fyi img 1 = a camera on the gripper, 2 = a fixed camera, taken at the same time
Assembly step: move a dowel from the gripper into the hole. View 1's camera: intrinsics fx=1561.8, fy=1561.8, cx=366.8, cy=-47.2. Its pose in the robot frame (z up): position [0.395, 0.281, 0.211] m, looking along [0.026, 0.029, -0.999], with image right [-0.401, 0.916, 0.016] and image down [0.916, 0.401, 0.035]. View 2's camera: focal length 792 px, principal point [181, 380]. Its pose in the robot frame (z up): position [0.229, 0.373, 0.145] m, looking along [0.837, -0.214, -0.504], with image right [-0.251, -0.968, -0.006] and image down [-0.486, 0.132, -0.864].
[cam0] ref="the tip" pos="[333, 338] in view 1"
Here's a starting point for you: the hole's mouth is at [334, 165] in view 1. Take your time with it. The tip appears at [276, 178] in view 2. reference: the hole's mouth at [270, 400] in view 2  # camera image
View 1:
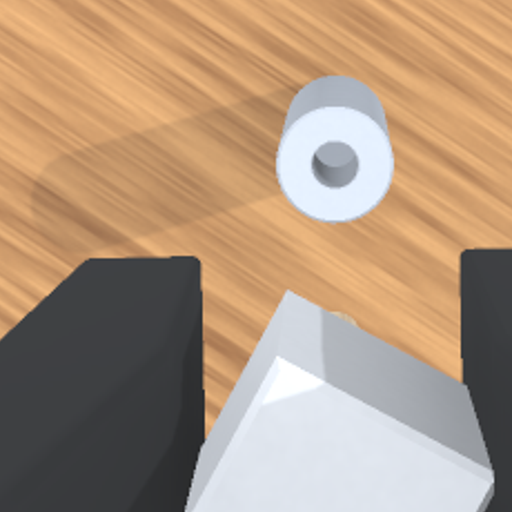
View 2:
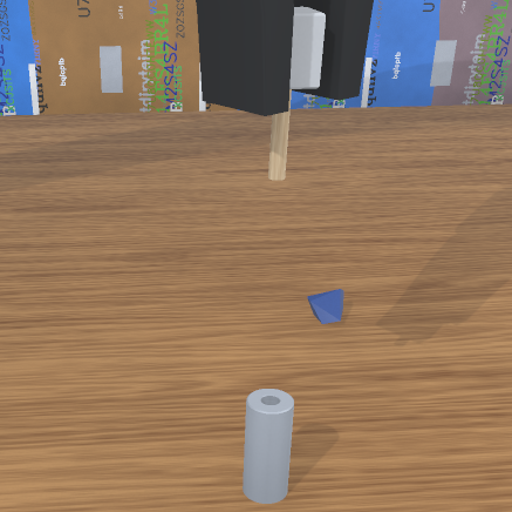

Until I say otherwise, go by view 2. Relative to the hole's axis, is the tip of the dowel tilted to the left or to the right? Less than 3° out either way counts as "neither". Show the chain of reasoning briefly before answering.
Tip at [276, 178]
10 mm back along its center line: [279, 140]
If it were straight, that would be at [278, 140]
The difference has a component of 0.6 px to the right
At about 3.83 px/mm, that's 0.6 / 3.83 = 0.2 mm
Its back end leans asin(0.2 / 10) = 1° that way, so its tip points to the left
So: neither
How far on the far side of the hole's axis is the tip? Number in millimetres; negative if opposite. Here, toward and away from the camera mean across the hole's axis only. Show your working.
Tip at [276, 178], hole at [270, 400]
Gap along the axis ≈ 69.0 mm
Pushed straight in, it lands at [264, 397]
Its miss has a component of 2.6 px further from the camera
Scale that way ≈ 1.67 px/mm
Offset = 2.6 / 1.67 = 1.6 mm
So: 1.6
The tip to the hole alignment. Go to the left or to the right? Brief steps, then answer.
Tip at [276, 178], hole at [270, 400]
Gap along the axis ≈ 69.0 mm
Pushed straight in, it lands at [264, 397]
Its miss has a component of 5.9 px to the left
Scale that way ≈ 3.22 px/mm
Offset = 5.9 / 3.22 = 1.8 mm
So: right
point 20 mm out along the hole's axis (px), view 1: [334, 195]
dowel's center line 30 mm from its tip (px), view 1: [330, 464]
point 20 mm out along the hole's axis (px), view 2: [273, 342]
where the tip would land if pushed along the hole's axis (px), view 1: [336, 184]
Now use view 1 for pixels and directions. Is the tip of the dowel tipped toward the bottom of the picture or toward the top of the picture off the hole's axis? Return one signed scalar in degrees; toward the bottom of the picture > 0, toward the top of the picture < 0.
1
